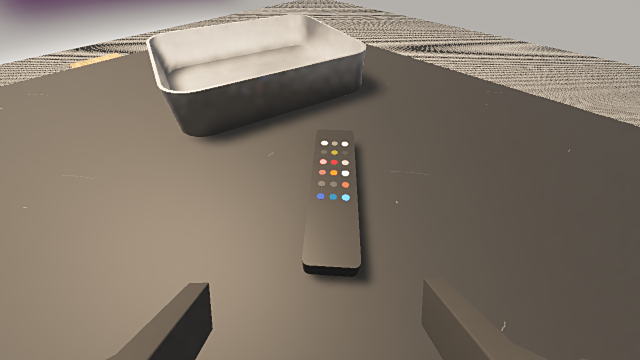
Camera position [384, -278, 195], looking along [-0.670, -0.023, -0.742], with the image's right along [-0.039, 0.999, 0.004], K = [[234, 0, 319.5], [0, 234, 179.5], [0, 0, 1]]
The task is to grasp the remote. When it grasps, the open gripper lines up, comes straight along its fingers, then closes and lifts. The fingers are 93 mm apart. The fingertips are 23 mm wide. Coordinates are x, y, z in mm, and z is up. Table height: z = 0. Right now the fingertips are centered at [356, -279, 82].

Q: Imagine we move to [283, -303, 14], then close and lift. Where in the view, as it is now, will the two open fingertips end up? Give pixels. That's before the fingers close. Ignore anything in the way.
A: [240, 232] and [348, 230]

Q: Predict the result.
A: A finger hits the remote on the way in.
